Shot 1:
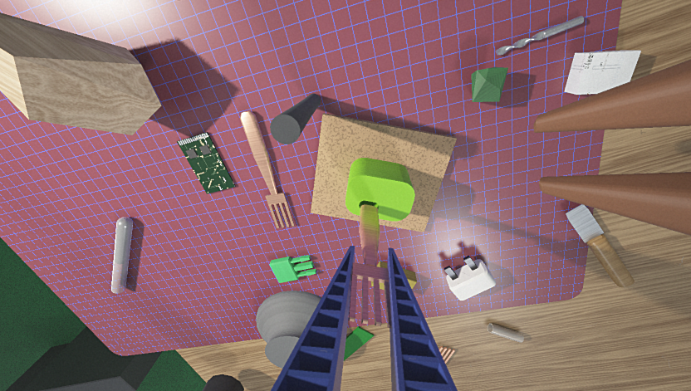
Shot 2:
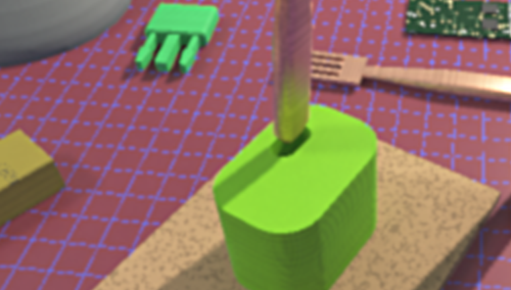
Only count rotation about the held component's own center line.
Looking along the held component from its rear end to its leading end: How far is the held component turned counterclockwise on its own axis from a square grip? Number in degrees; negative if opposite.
-9

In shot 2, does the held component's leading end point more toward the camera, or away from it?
Away

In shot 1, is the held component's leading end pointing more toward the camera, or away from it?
Away

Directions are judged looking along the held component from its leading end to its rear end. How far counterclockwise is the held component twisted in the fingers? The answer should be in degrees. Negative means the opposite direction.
9
